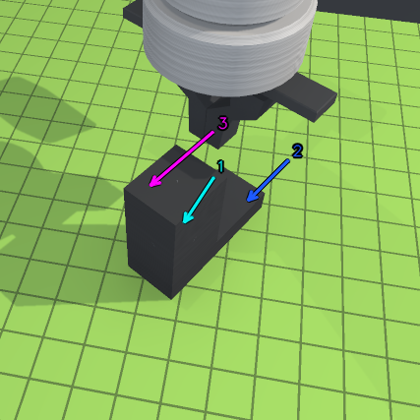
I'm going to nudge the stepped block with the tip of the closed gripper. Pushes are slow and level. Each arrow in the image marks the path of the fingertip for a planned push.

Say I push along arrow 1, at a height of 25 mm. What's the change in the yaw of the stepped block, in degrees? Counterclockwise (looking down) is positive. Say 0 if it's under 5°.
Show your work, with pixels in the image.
The push goes from (213, 177) to (184, 221).
In the image, it goes mostly down.
The center of mass is at (183, 221).
The push's line passes through the center of mass.
Pushing down, through the center of mass, slides it with almost no turn.
Answer: 0
